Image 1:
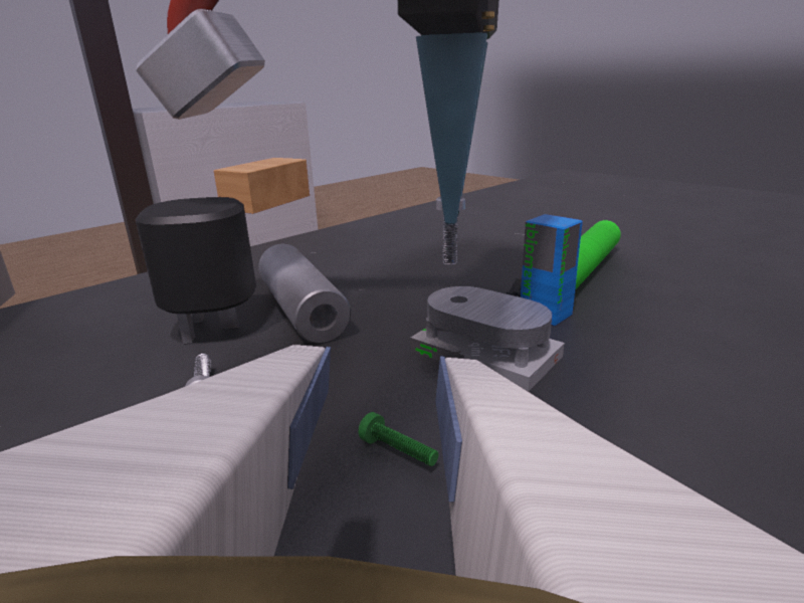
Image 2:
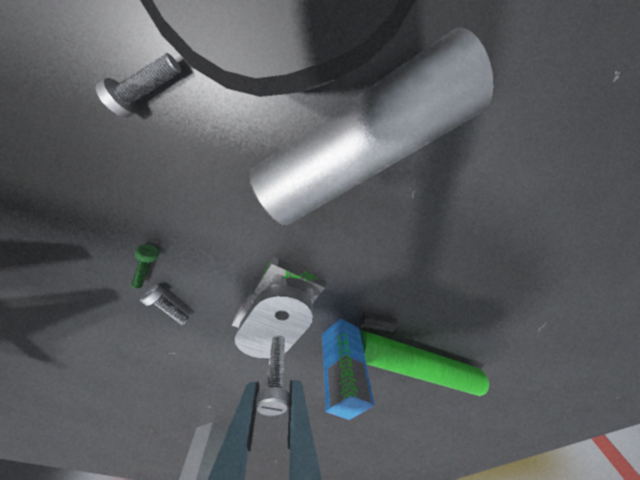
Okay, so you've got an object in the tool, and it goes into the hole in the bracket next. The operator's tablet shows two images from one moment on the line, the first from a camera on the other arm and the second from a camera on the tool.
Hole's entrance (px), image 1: x=459, y=299
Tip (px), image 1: x=450, y=262
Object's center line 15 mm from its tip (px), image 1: x=450, y=227
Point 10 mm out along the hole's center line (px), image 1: x=459, y=277
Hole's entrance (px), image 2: x=282, y=315
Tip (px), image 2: x=278, y=339
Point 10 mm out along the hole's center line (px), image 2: x=279, y=332
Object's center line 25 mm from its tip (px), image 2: x=272, y=403
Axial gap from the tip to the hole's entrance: 16 mm
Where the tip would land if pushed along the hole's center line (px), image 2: x=282, y=310
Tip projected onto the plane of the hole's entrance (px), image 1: x=449, y=299
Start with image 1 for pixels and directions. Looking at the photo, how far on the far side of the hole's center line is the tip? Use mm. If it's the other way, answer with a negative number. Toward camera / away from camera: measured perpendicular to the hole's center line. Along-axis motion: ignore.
1
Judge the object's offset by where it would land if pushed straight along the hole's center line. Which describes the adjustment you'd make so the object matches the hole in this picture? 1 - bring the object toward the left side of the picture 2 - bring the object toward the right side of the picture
2
